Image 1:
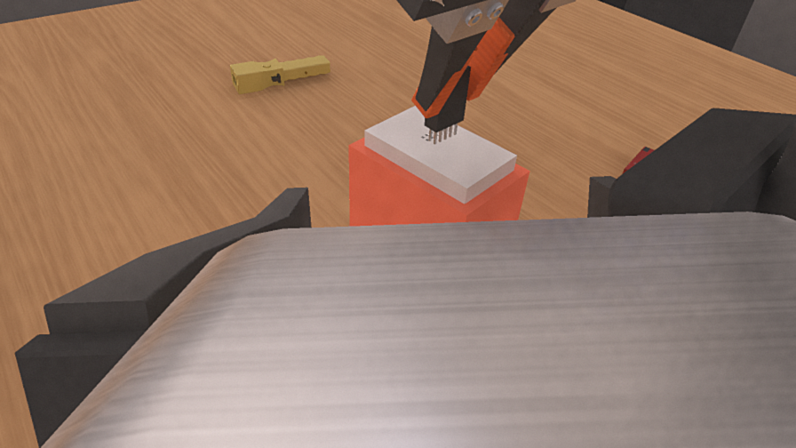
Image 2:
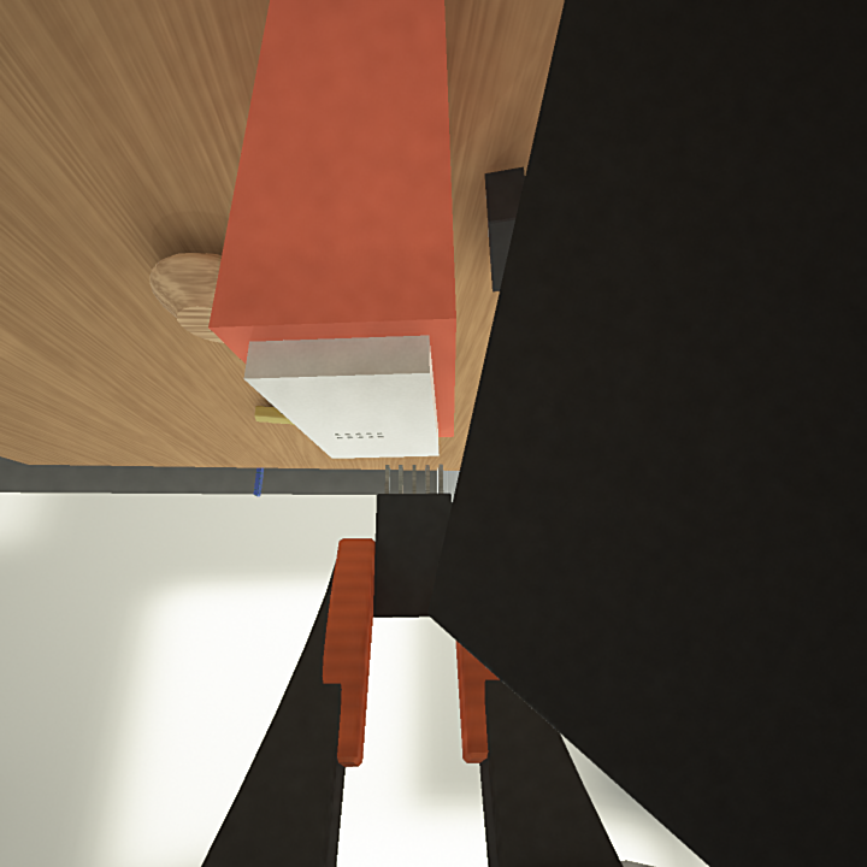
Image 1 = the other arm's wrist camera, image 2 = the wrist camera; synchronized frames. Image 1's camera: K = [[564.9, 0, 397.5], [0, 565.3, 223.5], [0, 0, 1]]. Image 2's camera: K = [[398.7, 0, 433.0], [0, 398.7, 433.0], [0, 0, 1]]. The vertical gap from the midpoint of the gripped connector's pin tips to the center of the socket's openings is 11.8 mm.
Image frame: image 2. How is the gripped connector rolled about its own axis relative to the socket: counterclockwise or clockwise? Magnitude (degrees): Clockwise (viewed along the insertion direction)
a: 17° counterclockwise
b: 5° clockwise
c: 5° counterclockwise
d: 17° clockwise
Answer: b
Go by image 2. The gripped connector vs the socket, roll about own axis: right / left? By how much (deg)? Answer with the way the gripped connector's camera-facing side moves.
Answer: right, 5°
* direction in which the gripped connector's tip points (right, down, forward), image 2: [-0.02, -0.95, 0.31]
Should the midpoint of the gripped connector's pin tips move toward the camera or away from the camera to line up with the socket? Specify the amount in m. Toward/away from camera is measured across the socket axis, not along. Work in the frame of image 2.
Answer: away, 0.0179 m
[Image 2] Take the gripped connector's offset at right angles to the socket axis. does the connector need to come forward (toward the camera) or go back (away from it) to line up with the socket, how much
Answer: back, 17.9 mm
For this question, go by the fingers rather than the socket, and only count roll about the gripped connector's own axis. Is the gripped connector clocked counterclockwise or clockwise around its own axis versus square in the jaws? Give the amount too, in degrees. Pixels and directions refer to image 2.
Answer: 0°
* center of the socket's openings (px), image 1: x=433, y=133
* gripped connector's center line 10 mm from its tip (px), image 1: x=445, y=112
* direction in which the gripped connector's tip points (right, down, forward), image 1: [-0.05, 0.76, 0.65]
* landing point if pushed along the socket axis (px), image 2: x=414, y=410
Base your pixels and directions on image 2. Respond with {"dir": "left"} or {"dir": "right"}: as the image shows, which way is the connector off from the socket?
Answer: {"dir": "right"}
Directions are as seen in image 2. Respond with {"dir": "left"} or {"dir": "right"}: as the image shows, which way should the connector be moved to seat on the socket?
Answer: {"dir": "left"}
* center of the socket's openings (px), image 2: x=359, y=435
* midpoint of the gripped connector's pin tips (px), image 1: x=442, y=137
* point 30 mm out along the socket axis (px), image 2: x=353, y=566
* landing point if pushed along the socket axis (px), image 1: x=439, y=164
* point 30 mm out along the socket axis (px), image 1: x=440, y=63
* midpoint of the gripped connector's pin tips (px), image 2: x=414, y=466
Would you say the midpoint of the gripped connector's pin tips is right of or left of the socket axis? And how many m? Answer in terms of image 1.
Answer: right, 0.0035 m
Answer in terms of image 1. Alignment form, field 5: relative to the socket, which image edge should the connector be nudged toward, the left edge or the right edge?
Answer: Left edge
